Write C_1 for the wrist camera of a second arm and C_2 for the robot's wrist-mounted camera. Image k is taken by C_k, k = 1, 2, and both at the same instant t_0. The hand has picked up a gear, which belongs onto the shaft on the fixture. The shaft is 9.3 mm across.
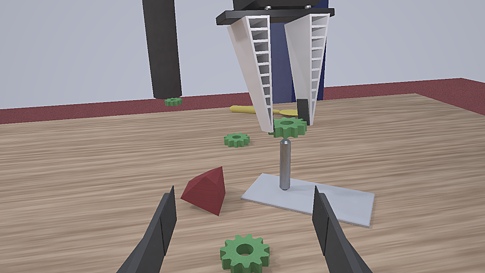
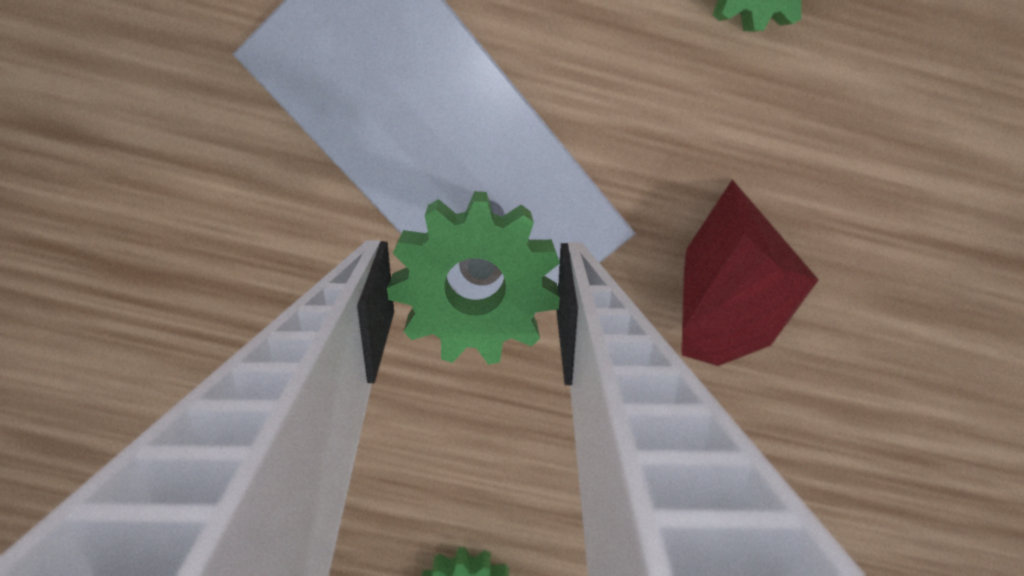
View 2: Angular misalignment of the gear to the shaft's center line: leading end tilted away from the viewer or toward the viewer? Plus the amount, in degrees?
Toward, 1°
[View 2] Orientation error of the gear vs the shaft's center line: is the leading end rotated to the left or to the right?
Left
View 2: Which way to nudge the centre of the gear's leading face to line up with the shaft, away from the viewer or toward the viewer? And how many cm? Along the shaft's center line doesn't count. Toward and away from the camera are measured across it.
Away, 0.10 cm
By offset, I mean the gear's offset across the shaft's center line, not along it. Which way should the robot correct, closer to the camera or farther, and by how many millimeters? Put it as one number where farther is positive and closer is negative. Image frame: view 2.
+1.0 mm
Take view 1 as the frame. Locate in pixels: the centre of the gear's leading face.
[287, 131]
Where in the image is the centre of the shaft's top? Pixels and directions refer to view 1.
[285, 139]
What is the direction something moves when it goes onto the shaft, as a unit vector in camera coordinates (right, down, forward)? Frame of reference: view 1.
[0.03, 0.94, 0.35]
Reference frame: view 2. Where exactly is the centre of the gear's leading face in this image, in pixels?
[475, 272]
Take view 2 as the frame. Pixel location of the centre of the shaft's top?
[481, 267]
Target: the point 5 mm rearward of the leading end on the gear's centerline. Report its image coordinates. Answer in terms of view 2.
[475, 281]
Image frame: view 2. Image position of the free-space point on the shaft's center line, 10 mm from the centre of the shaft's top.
[479, 282]
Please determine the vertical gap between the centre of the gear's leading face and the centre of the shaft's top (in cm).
0.72 cm
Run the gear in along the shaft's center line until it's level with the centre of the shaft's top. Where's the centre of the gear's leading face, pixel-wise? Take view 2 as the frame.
[477, 261]
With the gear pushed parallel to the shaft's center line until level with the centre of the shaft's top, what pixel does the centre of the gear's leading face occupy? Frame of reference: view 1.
[287, 140]
